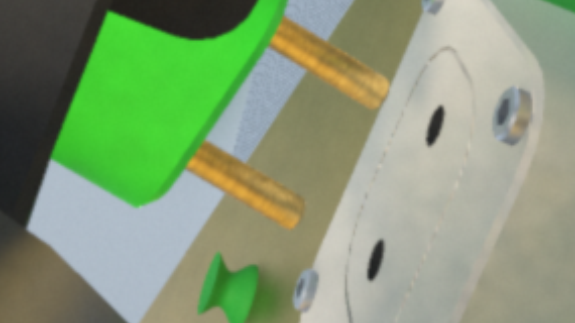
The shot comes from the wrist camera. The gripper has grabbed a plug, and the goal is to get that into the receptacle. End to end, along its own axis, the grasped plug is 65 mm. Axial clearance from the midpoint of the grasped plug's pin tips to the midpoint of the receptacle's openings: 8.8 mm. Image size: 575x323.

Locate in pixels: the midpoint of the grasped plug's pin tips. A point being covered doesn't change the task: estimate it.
(339, 155)

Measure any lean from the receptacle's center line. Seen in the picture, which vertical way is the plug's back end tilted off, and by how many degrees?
Up, 8.4°

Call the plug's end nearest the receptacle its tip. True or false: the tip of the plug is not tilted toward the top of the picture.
True

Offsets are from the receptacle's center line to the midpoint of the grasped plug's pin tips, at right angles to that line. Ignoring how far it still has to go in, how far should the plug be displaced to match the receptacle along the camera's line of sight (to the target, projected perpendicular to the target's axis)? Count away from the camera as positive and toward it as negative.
-2 mm

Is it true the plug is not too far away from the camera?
No

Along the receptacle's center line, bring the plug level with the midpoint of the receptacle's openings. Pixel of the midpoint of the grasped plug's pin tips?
(404, 181)

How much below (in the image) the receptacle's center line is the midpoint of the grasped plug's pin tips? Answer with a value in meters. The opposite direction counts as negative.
-0.001

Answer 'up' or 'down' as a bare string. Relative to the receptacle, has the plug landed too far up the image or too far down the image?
up

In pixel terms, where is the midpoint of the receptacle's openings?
(405, 193)

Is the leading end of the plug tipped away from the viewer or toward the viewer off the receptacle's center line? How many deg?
away, 8.9 degrees

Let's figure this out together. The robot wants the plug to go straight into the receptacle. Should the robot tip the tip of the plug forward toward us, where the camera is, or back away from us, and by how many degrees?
Forward toward us, 8.9 degrees.

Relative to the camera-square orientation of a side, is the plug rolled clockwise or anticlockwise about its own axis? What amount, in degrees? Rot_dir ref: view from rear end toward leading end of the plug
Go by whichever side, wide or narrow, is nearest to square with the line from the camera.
clockwise, 19.1 degrees
